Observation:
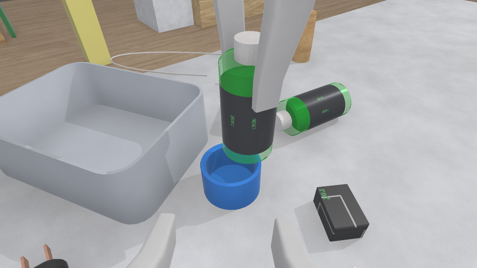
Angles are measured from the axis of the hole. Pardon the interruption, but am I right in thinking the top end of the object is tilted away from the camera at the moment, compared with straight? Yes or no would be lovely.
No
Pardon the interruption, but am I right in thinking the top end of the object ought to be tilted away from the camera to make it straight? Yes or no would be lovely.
Yes
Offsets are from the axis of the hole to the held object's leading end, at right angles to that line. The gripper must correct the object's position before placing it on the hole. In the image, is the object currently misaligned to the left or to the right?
To the right
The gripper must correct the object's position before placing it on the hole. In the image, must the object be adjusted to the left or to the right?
To the left
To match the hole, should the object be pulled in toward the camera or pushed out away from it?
Pulled in
